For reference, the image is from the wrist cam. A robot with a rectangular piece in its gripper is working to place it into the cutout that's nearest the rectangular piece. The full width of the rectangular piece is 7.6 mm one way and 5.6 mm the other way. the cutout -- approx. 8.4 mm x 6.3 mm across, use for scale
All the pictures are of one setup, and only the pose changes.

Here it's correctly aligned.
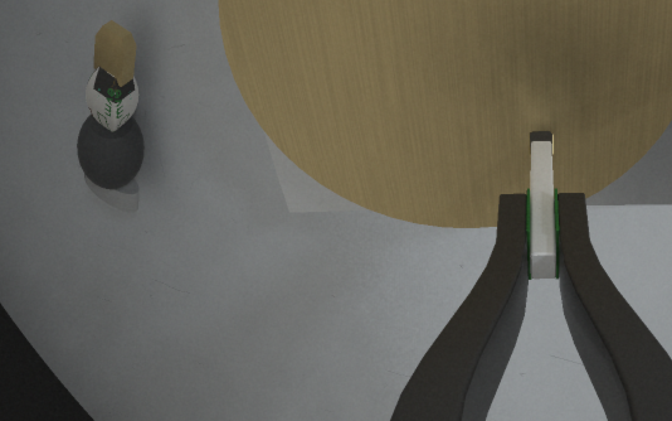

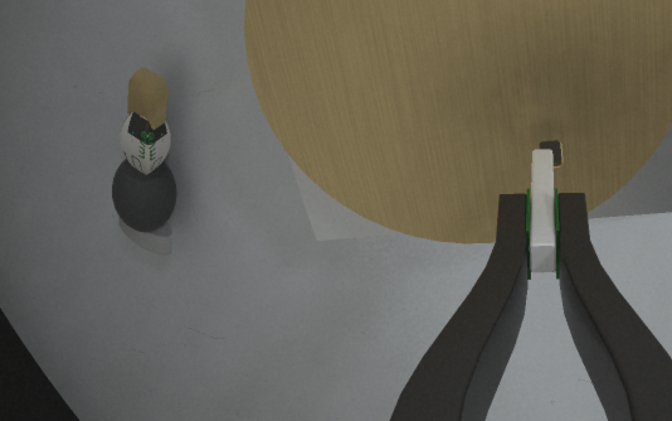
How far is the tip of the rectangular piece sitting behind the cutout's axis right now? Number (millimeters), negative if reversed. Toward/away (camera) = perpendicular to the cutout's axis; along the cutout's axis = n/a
-3.2
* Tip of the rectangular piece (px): [542, 161]

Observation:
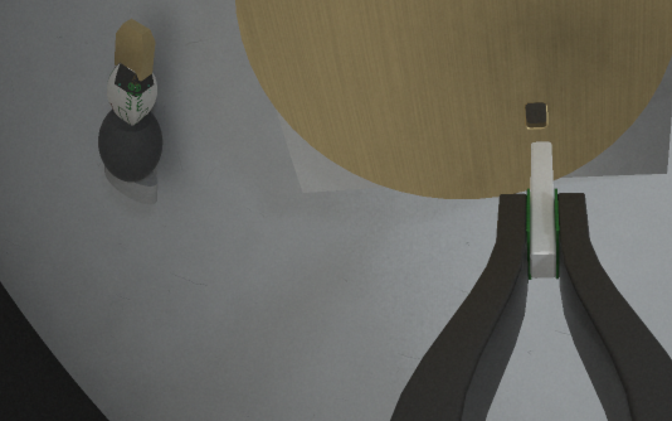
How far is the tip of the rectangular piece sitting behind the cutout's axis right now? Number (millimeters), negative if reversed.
1.6
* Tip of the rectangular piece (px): [541, 153]

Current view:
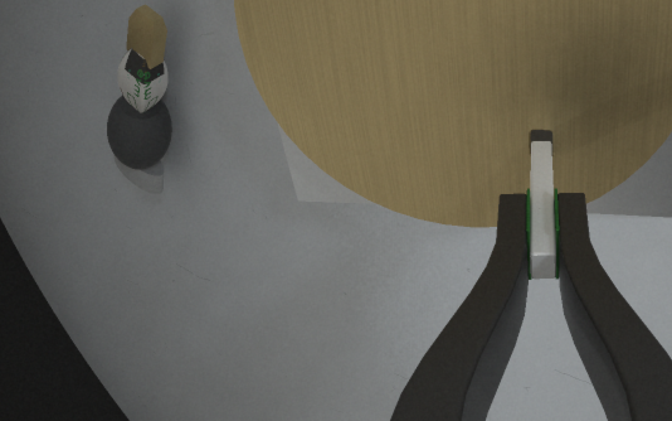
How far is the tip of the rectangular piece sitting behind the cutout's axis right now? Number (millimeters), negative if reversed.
1.7
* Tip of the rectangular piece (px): [541, 152]

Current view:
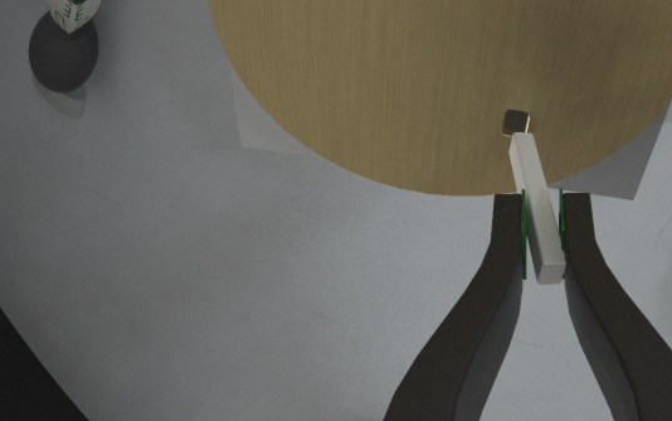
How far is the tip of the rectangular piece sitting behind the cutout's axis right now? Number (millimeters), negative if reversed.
3.4
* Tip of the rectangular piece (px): [520, 143]

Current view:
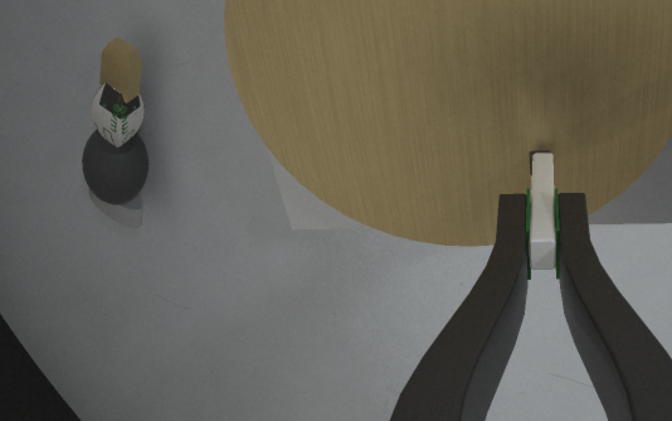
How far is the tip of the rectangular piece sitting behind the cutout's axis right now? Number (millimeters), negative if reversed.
-1.6
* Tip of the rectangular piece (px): [543, 165]

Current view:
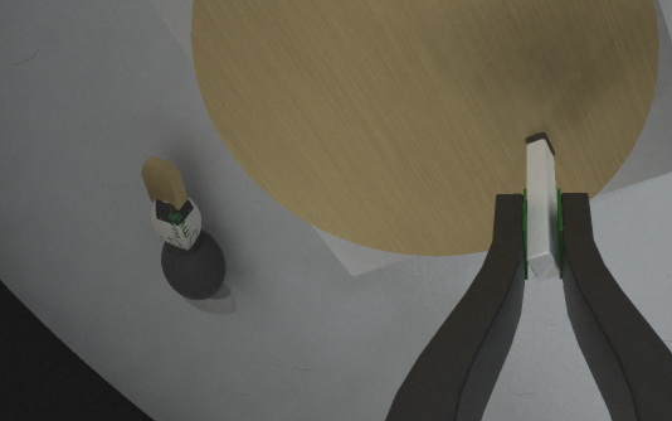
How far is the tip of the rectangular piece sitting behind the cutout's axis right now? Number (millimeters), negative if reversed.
-0.3
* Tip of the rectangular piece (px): [540, 151]

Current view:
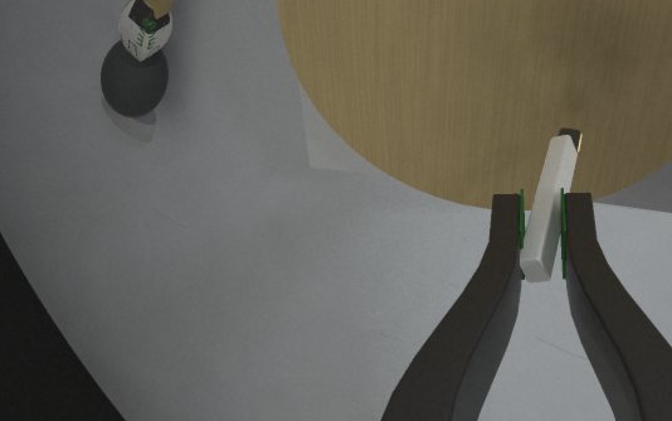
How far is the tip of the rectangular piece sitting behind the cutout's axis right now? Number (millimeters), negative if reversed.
-6.0
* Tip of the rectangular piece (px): [564, 146]
